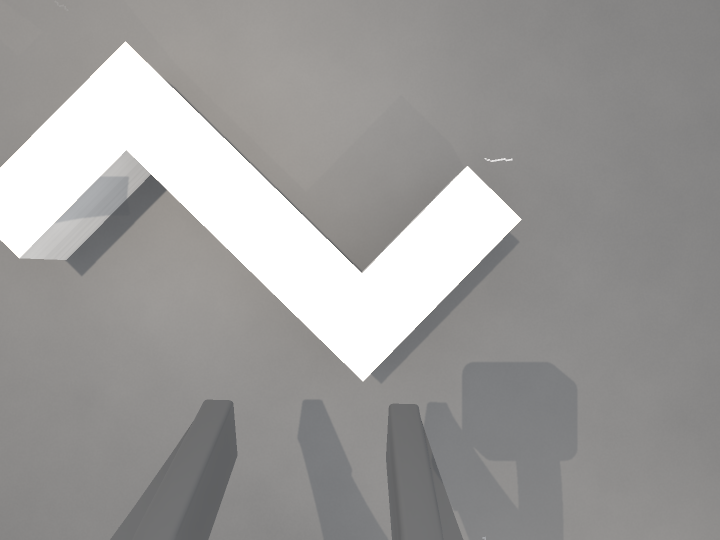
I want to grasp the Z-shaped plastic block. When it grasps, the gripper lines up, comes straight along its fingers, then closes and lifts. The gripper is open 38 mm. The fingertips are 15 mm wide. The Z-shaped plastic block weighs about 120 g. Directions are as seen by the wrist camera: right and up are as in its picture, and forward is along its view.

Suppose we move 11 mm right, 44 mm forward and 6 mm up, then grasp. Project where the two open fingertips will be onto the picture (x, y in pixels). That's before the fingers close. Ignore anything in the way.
(302, 368) and (411, 370)

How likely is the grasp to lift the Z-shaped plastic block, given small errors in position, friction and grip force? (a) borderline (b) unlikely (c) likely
b

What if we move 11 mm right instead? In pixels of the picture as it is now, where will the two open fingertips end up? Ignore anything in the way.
(278, 428) and (429, 431)

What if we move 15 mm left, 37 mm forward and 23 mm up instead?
(222, 320) and (336, 322)
